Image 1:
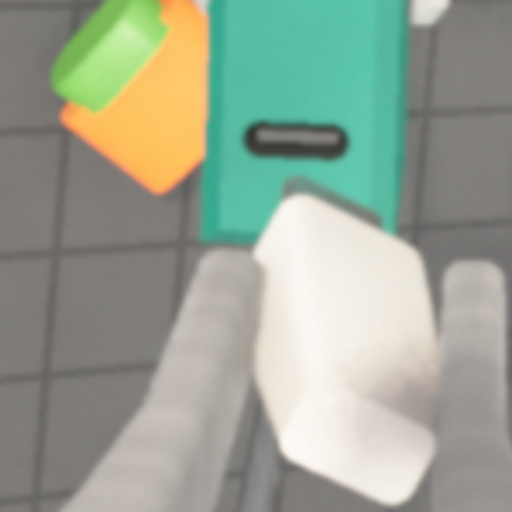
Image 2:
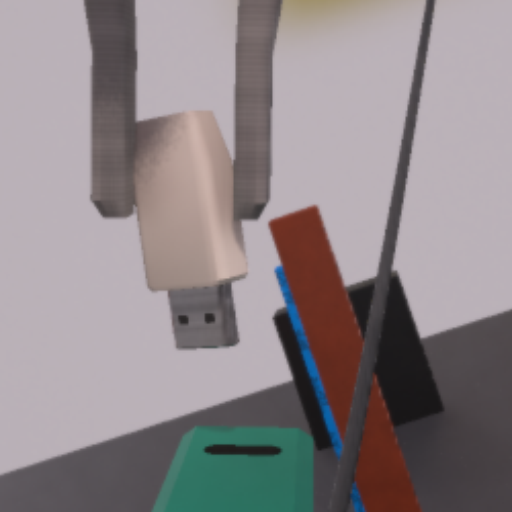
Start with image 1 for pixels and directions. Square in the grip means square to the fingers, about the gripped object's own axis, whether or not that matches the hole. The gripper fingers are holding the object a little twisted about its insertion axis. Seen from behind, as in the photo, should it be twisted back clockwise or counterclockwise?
Counterclockwise
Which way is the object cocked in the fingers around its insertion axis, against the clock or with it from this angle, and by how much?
With the clock, 29.0°
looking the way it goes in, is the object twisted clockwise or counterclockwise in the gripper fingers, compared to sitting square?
clockwise
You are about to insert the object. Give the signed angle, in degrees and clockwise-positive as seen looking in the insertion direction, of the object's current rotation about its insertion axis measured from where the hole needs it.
+28.7°
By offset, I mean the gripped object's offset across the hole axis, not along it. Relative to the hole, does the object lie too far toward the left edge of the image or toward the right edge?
It lies too far toward the right edge.
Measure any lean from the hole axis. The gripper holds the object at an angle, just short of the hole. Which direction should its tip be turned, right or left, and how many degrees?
Right, 10.2 degrees
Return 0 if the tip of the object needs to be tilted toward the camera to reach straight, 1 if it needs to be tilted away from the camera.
1
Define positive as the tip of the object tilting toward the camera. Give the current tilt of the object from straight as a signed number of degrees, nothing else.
1.7
